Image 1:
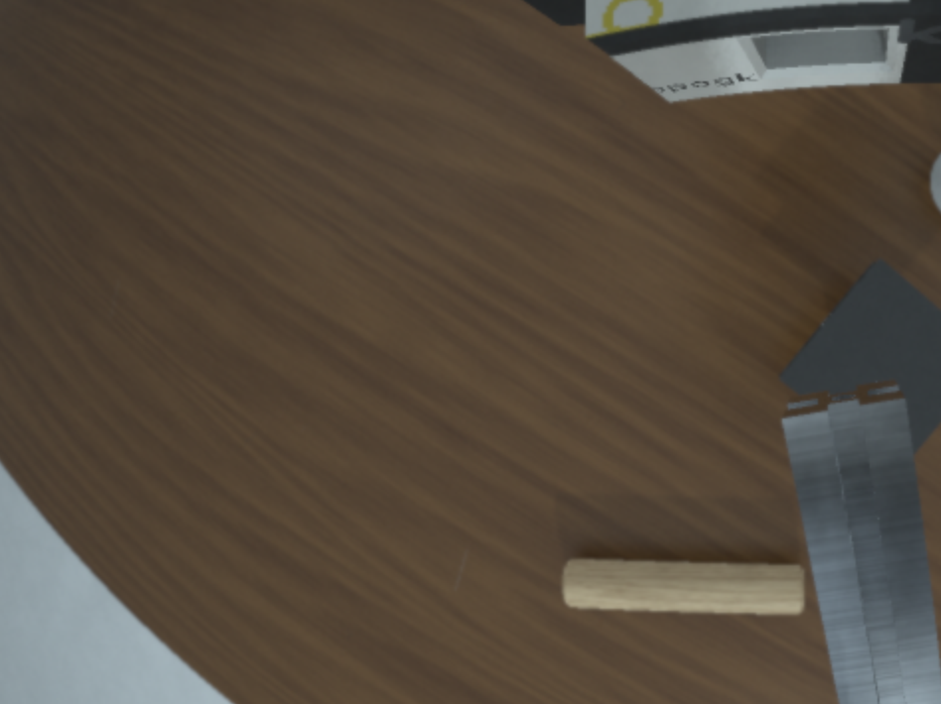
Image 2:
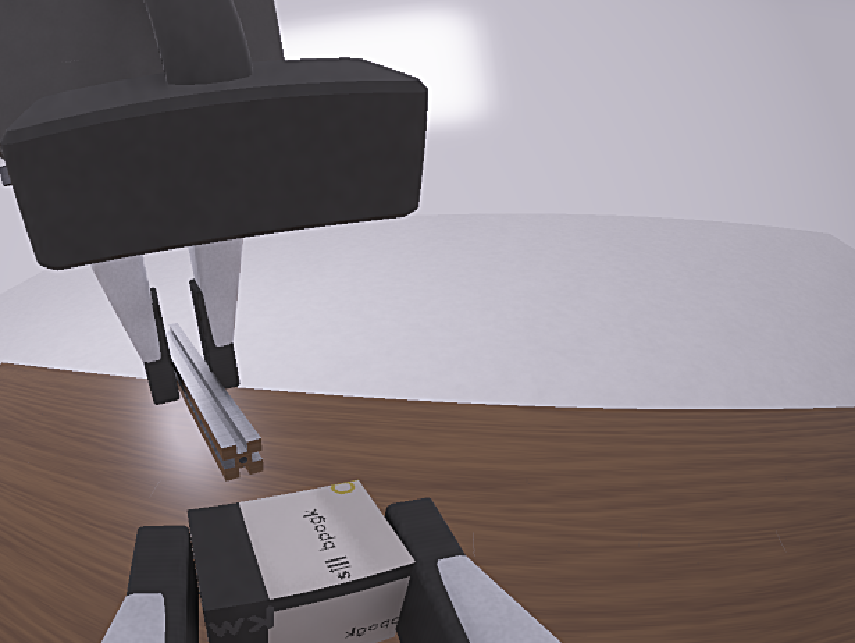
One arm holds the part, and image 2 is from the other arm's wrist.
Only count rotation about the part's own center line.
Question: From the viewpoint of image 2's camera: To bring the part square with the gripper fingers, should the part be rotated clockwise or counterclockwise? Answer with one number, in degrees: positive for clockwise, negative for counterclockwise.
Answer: -4

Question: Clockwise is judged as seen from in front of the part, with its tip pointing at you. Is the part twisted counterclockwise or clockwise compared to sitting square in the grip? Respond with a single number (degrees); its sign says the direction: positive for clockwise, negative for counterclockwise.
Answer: 4

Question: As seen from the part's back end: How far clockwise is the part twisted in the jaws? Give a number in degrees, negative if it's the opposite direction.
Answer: -4

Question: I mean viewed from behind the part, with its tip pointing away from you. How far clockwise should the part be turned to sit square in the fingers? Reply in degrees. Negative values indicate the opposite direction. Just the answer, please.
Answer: 4
